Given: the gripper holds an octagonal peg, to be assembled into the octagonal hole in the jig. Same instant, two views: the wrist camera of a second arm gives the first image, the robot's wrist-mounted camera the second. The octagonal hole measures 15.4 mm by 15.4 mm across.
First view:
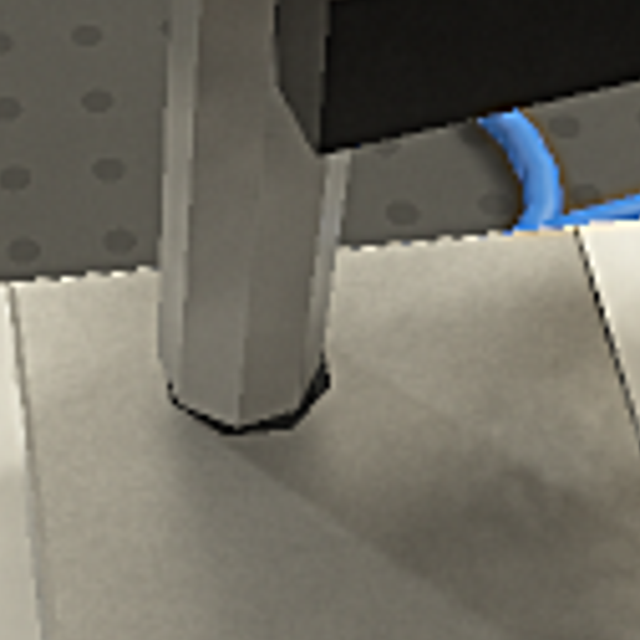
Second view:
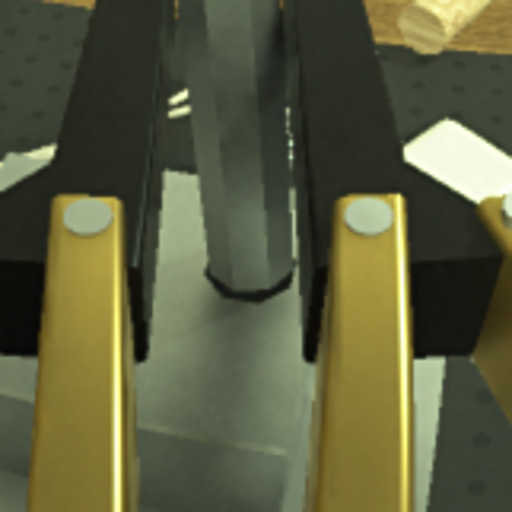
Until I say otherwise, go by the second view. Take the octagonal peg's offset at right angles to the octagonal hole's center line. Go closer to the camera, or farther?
Closer.

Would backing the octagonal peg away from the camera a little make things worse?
Yes

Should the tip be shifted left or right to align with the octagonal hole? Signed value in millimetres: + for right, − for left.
-0.2
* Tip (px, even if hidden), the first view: [238, 364]
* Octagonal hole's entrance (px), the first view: [246, 367]
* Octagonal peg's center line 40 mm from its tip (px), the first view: [262, 93]
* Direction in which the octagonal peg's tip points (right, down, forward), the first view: [-0.07, 0.56, 0.83]
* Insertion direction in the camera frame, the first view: [-0.04, 0.61, 0.79]
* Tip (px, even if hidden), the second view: [251, 262]
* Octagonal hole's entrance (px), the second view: [250, 268]
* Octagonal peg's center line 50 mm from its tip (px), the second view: [234, 45]
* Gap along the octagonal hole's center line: 0.6 mm
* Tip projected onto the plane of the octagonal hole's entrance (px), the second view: [251, 264]
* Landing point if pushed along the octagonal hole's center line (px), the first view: [238, 367]

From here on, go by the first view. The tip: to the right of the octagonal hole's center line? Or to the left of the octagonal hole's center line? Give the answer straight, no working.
Left

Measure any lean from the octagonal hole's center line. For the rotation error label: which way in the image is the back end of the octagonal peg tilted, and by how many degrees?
Right, 2°

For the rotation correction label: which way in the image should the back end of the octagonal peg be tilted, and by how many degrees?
Left, 2°
